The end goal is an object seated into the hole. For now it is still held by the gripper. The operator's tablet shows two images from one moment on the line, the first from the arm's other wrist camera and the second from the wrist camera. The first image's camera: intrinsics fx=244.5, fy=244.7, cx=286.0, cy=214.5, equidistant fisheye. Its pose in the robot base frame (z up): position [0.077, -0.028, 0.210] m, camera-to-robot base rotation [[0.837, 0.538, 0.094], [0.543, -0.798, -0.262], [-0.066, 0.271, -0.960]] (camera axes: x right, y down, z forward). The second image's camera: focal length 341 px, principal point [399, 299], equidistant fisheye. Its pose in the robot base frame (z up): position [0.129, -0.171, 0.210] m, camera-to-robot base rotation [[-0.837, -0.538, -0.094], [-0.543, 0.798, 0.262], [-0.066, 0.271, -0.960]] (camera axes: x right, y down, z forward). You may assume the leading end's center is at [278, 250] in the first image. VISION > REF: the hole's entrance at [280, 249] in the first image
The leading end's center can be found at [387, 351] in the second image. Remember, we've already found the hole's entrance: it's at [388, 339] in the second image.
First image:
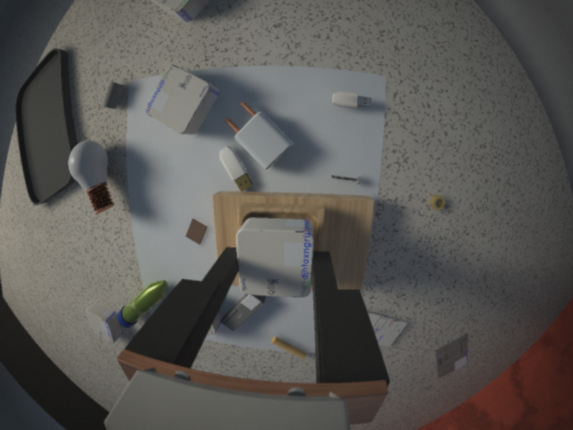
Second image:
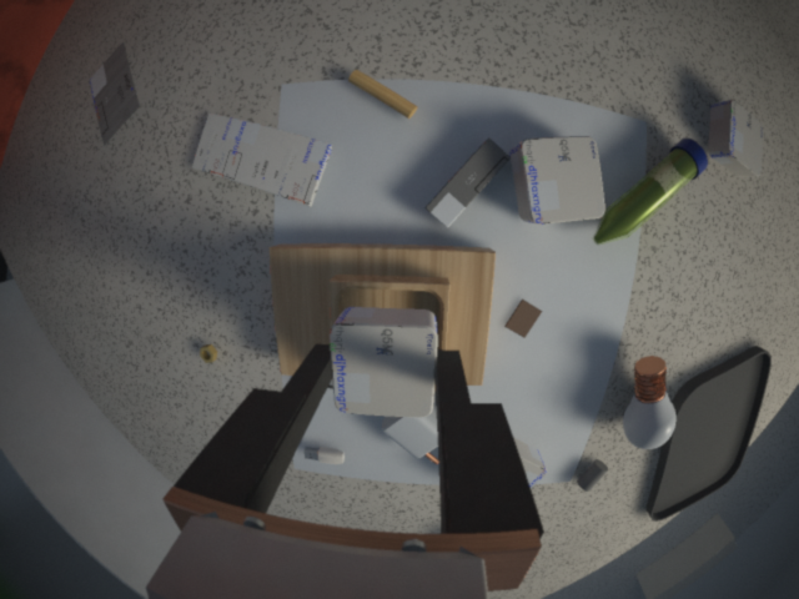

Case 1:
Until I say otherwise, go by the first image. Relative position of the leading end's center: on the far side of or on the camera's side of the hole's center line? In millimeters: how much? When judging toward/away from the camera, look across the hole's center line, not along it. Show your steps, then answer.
The first image: leading end at [278, 250], hole at [280, 249]
The second image: leading end at [387, 351], hole at [388, 339]
Let g be the gap along the axis, d the offset away from the first image's camera, and s the offset to the right in the first image
s ≈ -1.4 mm
In the first image it looks 1.1 mm out along the axis: 0.41 g + 0.91 d + 0.01 s = 1.1
In the second image it looks 6.3 mm out along the axis: 0.39 g - 0.92 d + 0.02 s = 6.3
Solving: g = 9.3 mm, d = -3.0 mm
Answer: camera's side, 3.0 mm

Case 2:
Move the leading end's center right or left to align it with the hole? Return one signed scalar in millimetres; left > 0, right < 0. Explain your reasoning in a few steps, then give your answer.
Leading end at [278, 250], hole at [280, 249]
Gap along the axis ≈ 9.2 mm
Pushed straight in, it lands at [279, 245]
Its miss has a component of 1.9 px left
Scale that way ≈ 1.29 px/mm
Offset = 1.9 / 1.29 = 1.5 mm
Answer: -1.5
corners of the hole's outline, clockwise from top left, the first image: [243, 213], [318, 215], [314, 281], [246, 277]
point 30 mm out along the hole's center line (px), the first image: [276, 267]
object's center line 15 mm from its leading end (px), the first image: [276, 259]
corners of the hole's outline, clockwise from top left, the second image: [337, 289], [441, 292], [435, 385], [341, 380]
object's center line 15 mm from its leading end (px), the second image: [384, 364]
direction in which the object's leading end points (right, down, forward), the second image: [0.07, -0.27, 0.96]
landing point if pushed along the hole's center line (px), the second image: [389, 344]
